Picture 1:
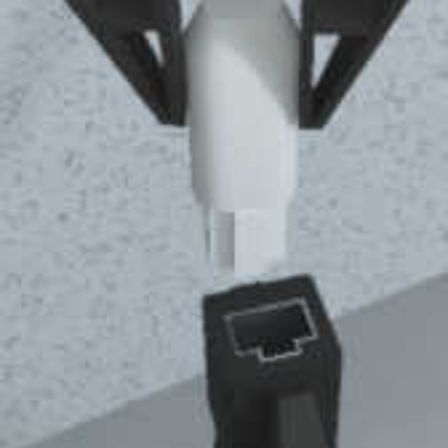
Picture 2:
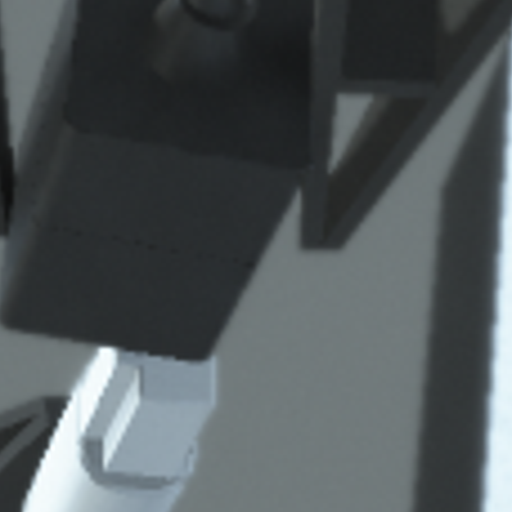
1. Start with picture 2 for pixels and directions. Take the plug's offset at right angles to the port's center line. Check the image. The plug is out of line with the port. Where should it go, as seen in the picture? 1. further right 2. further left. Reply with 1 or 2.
2
